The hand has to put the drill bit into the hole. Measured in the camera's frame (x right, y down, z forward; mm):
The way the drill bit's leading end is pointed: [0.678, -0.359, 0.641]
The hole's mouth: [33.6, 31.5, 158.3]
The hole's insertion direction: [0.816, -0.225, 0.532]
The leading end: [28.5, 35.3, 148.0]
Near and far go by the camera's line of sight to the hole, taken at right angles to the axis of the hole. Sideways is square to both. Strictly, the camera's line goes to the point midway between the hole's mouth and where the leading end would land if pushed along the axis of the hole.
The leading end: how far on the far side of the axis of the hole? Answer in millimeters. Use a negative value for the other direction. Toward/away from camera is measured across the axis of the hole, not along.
-4.6
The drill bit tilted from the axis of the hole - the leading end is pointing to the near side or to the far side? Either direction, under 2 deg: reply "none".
far side
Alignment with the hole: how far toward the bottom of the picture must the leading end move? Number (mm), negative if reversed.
-3.9
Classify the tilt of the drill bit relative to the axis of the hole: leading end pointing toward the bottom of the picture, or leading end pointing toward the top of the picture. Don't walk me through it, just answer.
up
